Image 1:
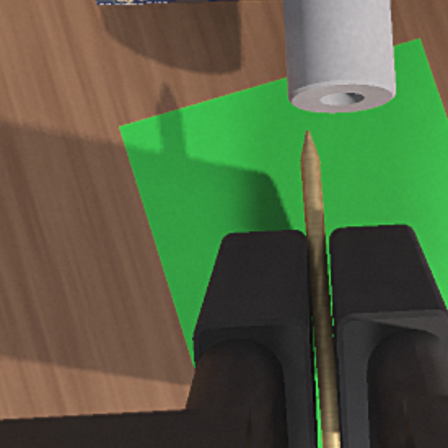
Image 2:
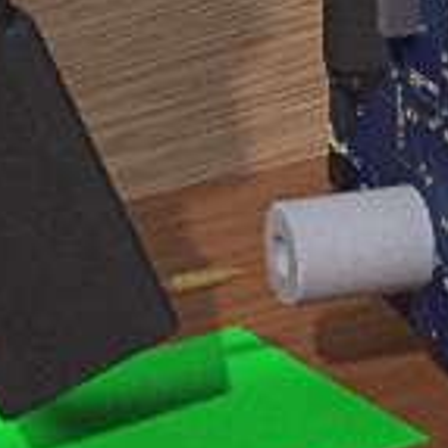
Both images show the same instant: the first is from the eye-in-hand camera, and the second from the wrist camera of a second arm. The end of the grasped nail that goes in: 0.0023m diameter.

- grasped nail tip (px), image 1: [307, 130]
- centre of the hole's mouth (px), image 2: [280, 255]
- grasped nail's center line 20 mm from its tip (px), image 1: [320, 300]
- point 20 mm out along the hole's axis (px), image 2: [113, 279]
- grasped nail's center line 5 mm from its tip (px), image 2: [207, 278]
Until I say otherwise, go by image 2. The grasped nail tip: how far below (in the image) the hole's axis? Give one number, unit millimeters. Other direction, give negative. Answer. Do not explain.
+1
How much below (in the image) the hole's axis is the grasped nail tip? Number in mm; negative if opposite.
+1
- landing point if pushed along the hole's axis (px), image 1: [306, 107]
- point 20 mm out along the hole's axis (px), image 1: [353, 270]
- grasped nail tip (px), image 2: [247, 270]
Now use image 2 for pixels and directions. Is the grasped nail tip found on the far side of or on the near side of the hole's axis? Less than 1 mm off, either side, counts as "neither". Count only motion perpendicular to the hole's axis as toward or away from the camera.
far side
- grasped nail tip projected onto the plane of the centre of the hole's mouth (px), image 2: [269, 267]
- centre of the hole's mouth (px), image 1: [342, 99]
